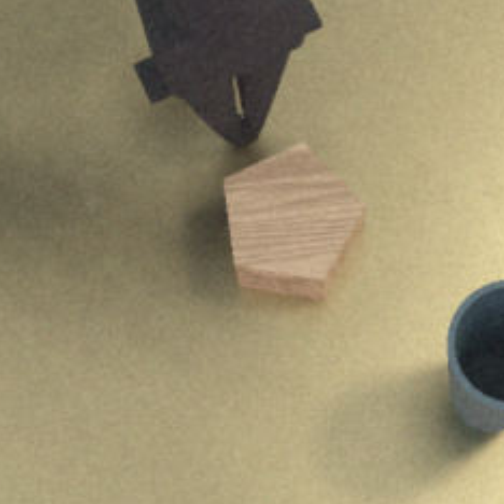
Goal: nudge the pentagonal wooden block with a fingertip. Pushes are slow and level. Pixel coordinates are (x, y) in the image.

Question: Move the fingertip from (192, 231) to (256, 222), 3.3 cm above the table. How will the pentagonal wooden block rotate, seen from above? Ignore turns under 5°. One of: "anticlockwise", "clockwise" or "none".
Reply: none
